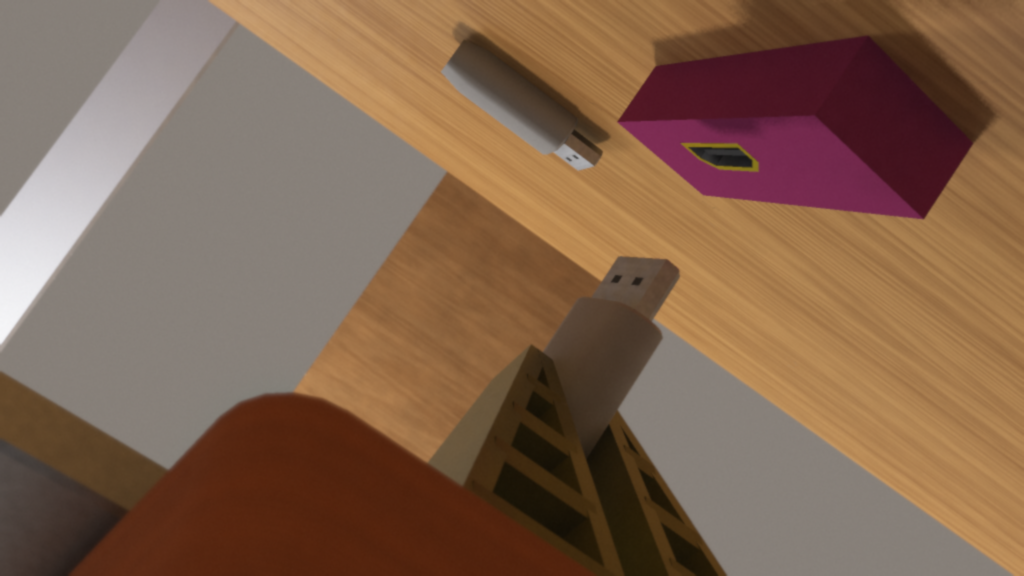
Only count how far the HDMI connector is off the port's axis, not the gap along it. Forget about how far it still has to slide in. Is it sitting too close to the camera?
No
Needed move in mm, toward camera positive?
1.8 mm
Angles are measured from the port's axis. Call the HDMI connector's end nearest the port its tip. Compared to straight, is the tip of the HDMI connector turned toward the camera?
No
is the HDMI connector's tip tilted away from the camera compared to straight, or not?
yes
